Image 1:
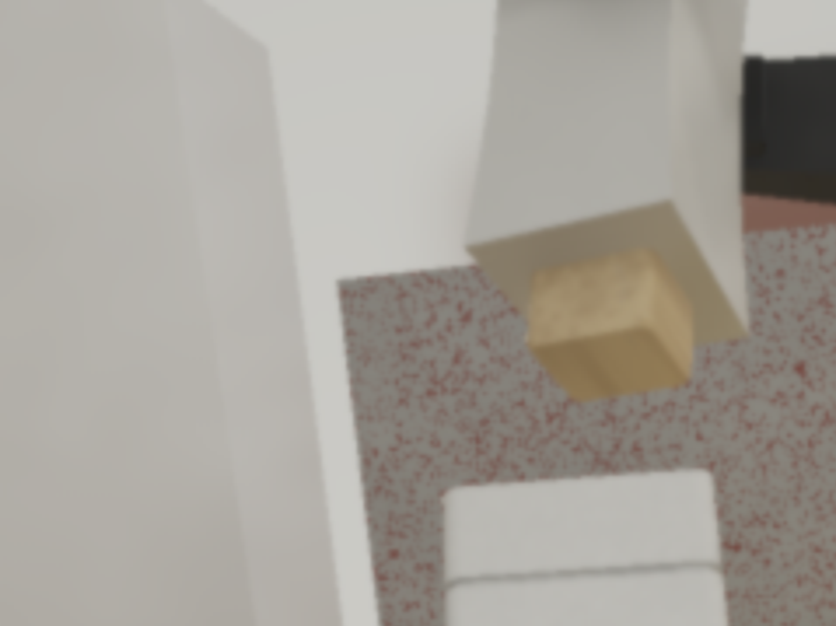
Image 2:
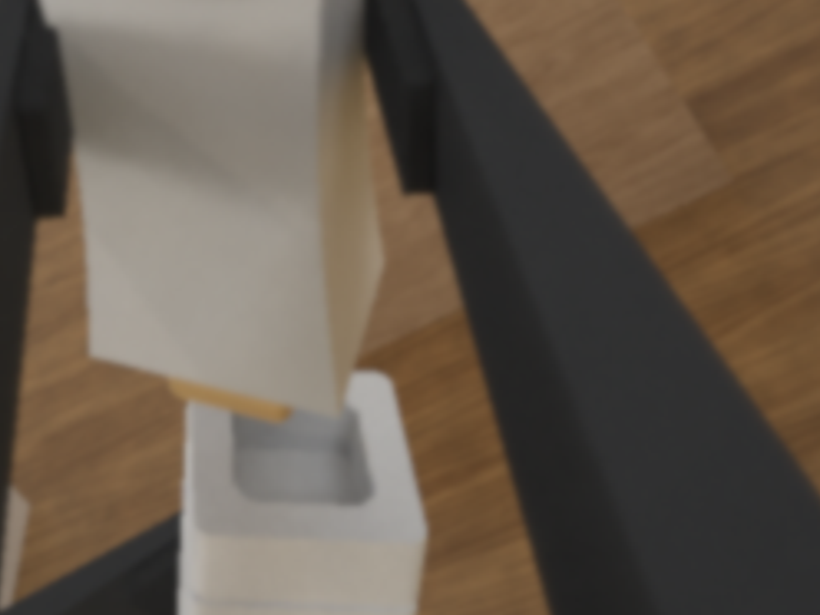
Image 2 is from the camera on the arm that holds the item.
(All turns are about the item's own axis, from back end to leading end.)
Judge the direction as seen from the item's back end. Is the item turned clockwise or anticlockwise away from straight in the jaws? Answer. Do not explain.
Clockwise
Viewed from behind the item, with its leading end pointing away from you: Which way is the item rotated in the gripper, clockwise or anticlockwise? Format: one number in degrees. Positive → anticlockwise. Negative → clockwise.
-21
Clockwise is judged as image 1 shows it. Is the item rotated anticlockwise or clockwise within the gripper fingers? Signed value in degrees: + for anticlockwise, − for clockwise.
21
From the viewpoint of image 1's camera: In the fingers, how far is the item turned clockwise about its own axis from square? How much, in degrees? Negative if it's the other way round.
-21
